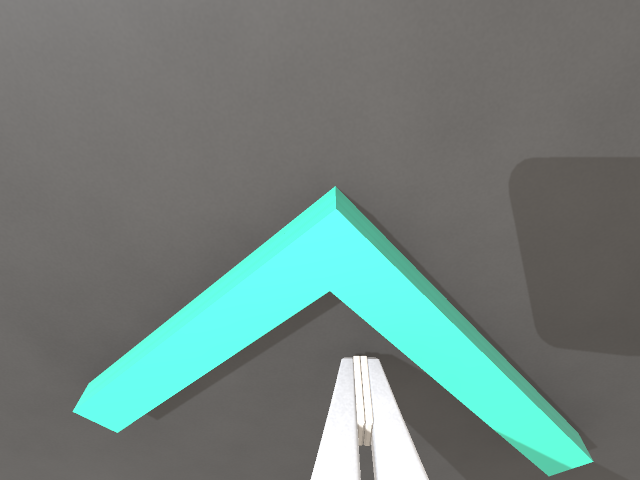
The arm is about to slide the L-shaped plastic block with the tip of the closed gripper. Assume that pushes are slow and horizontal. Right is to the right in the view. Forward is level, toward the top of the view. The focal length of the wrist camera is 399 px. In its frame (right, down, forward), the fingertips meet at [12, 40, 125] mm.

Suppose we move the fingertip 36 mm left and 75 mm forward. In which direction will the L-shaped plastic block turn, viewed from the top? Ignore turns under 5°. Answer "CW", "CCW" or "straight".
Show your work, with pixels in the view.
The push goes from [359, 366] to [207, 132].
In the view, it goes mostly up.
The center of mass is at [353, 356].
The push's line passes through the center of mass.
Pushing up, through the center of mass, slides it with almost no turn.
Answer: straight
